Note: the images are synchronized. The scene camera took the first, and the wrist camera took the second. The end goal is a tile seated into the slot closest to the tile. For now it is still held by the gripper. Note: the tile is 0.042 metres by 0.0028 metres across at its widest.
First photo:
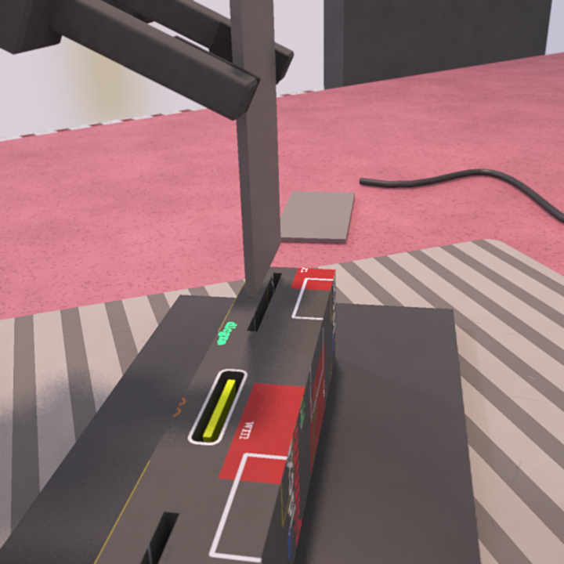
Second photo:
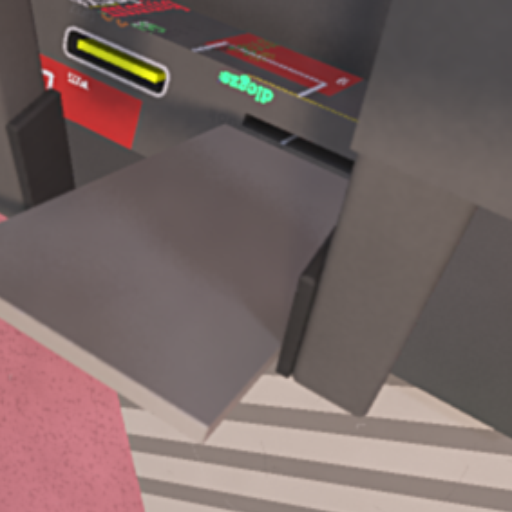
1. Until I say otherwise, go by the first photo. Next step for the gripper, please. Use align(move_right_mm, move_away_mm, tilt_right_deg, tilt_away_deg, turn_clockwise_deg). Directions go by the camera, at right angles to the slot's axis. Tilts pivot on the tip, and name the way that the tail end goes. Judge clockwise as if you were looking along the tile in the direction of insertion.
align(-0.1, 0.0, 0, 0, 0)
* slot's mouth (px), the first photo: (266, 299)
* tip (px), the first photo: (265, 268)
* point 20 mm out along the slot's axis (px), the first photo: (263, 241)
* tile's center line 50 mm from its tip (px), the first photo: (258, 107)
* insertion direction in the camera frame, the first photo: [0.03, 0.90, 0.42]
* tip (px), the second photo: (308, 168)
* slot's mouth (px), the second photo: (326, 156)
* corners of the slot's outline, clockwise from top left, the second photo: (245, 112), (418, 189), (412, 202), (241, 125)
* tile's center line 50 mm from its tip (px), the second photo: (196, 245)
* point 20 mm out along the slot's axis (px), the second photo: (293, 178)
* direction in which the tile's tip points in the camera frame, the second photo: [0.50, -0.35, 0.79]
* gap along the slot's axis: 11 mm
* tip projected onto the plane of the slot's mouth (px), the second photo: (325, 156)
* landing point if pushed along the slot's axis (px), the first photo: (266, 299)
